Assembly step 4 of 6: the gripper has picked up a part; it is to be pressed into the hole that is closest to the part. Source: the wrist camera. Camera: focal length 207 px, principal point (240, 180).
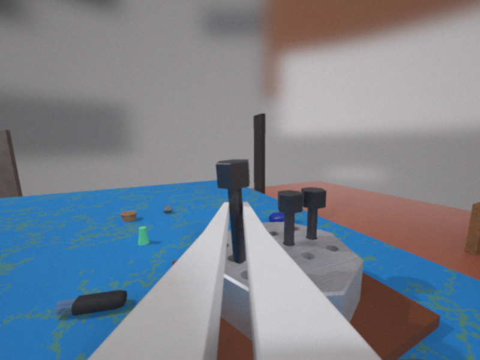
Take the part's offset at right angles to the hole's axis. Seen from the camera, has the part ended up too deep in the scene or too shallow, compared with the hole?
Too deep
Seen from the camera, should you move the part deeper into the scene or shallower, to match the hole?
Shallower
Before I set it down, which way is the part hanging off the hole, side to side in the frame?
Left
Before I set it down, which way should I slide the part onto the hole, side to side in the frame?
Right
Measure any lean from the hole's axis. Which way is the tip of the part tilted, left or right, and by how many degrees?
Right, 2.6 degrees
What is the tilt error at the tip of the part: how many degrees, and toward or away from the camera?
2.8° away from the camera
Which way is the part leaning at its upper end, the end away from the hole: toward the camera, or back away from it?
Toward the camera
